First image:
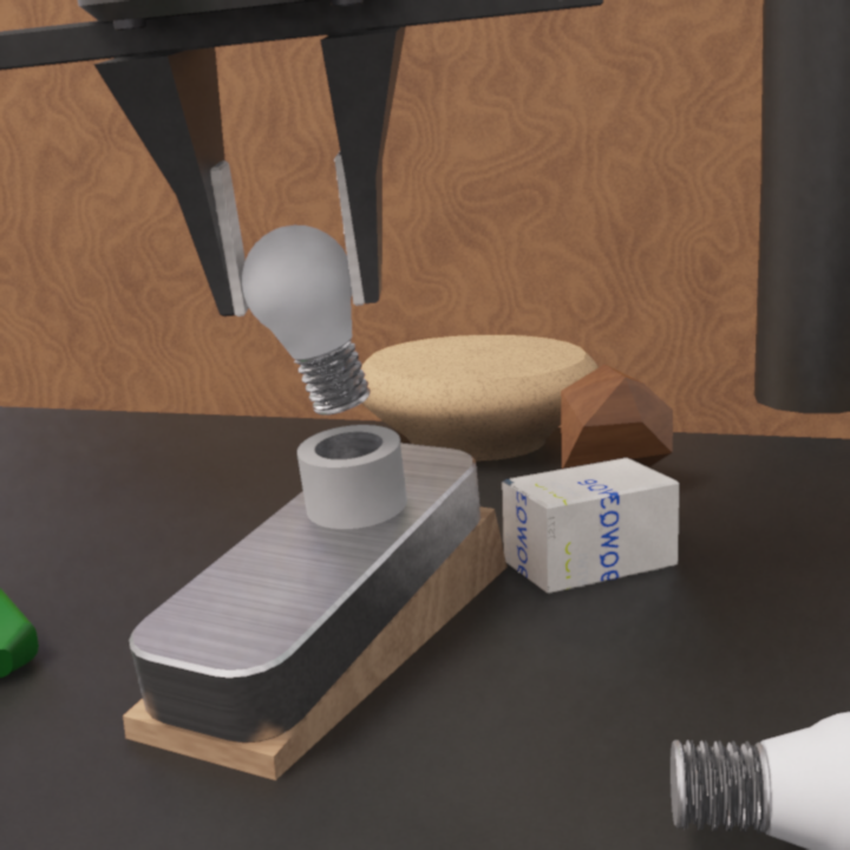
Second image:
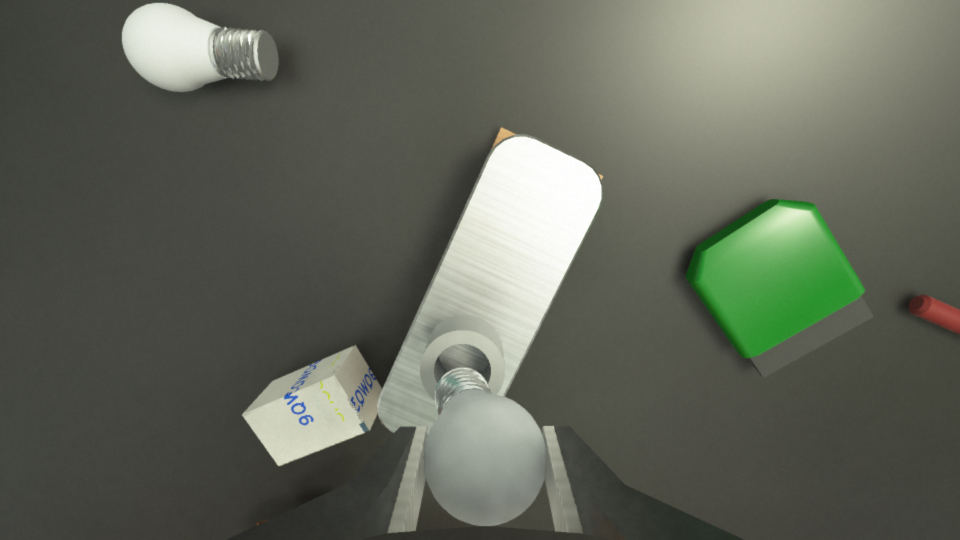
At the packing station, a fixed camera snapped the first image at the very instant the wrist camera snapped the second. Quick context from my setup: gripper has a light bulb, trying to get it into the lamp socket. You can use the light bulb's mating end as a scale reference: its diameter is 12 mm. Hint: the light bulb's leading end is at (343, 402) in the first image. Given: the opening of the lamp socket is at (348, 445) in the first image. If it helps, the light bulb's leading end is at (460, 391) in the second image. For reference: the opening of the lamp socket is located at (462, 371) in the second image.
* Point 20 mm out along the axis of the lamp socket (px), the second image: (457, 411)
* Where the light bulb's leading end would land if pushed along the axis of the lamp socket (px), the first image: (349, 443)
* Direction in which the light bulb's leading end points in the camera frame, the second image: [-0.20, -0.19, 0.96]
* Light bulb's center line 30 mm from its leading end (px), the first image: (288, 256)
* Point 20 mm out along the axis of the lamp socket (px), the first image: (334, 348)
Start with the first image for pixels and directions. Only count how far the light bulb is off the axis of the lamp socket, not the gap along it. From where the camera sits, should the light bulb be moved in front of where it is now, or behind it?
in front
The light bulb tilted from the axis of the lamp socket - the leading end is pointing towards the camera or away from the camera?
Towards
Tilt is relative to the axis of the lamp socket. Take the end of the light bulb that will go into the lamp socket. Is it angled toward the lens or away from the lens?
Toward the lens
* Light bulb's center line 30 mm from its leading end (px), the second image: (491, 474)
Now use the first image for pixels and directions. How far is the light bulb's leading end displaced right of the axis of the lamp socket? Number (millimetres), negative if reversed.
0
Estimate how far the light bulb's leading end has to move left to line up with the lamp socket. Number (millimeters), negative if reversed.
0
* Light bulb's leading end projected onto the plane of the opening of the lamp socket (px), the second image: (462, 375)
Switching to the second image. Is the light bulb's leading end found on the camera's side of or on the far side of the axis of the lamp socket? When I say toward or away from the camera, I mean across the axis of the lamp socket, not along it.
Far side
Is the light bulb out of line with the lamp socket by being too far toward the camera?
No
